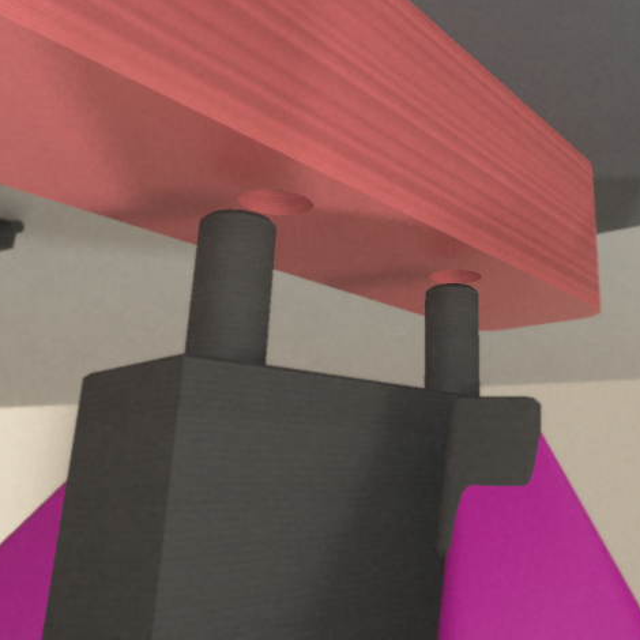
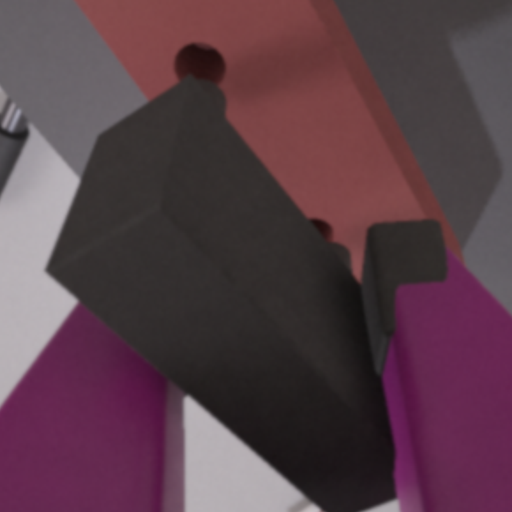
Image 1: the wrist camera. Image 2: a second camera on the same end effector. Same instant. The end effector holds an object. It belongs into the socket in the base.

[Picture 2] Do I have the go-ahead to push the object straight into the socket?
No. Roll the object 5° clockwise, as seen from its back end. Shift the object 1.6 mm to the left and 2.9 mm nearer to the camera. Then slide it straight in.
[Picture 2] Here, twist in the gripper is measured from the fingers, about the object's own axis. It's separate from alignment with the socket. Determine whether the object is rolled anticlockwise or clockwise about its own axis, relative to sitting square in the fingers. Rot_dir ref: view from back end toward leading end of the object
anticlockwise
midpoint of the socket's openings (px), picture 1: (379, 245)
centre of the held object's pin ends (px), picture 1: (361, 259)
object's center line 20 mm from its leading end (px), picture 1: (355, 438)
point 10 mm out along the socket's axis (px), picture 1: (376, 327)
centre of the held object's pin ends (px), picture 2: (271, 184)
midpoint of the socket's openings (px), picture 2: (260, 158)
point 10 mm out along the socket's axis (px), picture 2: (259, 195)
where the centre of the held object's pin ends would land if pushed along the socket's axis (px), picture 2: (271, 175)
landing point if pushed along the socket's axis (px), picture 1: (362, 238)
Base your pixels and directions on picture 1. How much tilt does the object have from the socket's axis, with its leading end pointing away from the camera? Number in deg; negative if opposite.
1
